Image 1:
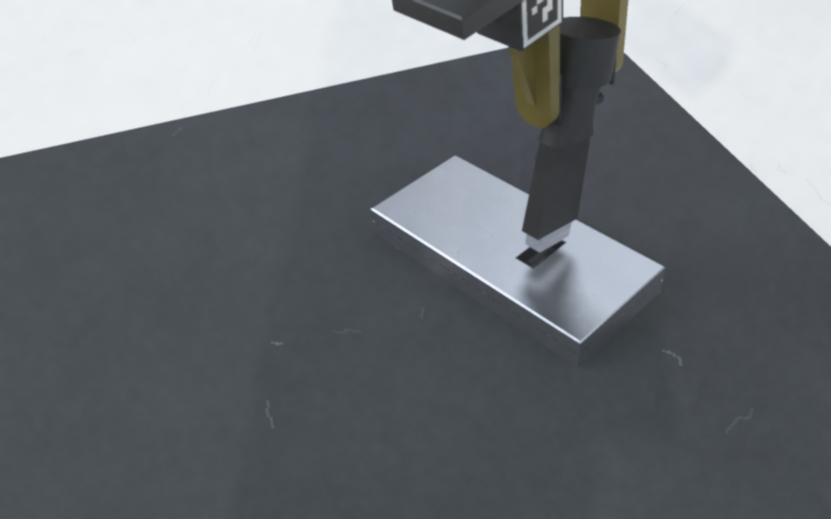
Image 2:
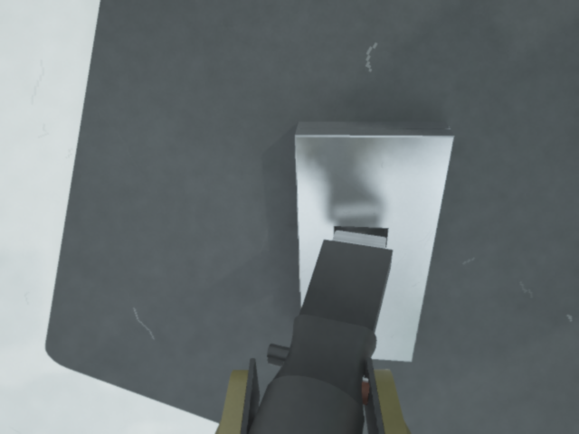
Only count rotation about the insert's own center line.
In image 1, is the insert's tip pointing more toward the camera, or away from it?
away
